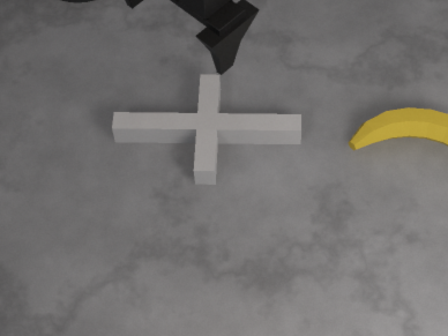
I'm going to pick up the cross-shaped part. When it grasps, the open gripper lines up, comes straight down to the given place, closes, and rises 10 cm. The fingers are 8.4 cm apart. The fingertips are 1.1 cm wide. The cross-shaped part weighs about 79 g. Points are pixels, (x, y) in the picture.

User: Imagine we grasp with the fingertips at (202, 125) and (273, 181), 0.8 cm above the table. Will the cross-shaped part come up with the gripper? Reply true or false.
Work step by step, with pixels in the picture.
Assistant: Way in: a finger hits the cross-shaped part at (205, 113).
Answer: false
